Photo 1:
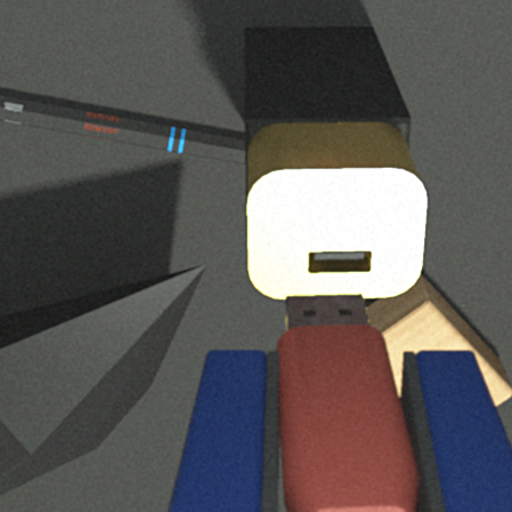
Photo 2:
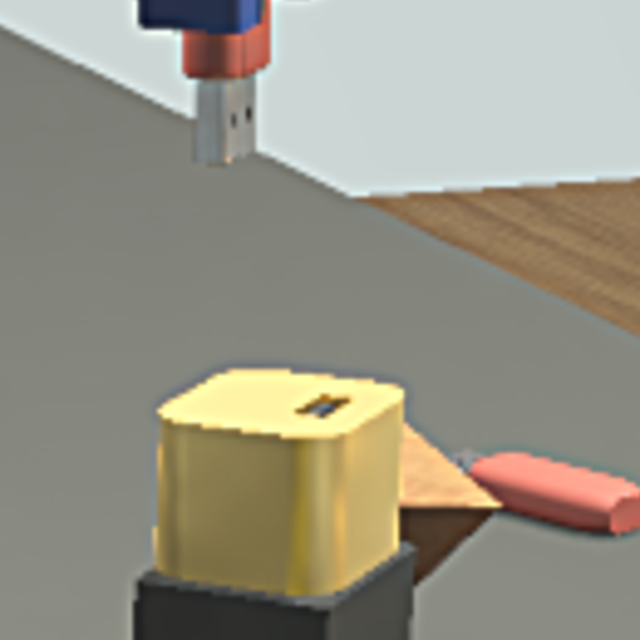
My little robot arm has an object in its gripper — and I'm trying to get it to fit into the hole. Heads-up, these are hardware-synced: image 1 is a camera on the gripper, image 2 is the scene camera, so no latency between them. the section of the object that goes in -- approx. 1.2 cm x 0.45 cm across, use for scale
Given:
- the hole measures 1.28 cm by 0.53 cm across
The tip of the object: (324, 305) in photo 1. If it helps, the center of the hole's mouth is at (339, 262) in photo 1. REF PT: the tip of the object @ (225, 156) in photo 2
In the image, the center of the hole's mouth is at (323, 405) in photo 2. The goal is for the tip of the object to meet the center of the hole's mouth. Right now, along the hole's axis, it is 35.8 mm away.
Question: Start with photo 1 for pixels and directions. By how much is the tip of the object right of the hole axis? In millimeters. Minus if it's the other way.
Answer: -3.8

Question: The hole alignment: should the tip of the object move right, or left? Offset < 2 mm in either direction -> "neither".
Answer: Right

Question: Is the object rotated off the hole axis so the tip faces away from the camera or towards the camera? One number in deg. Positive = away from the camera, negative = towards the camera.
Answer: 1

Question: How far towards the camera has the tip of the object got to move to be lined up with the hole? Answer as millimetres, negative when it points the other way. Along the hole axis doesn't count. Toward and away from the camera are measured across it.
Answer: -14.4

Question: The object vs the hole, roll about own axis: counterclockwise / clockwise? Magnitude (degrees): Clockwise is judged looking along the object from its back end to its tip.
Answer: 0°
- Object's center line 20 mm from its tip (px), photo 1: (335, 383)
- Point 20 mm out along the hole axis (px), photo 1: (350, 320)
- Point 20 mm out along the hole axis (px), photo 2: (329, 268)
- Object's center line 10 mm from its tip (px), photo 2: (226, 85)
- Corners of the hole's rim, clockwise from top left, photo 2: (289, 413), (322, 394), (357, 398), (325, 418)
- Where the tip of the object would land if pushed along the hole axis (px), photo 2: (216, 404)
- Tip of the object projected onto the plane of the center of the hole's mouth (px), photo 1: (309, 200)
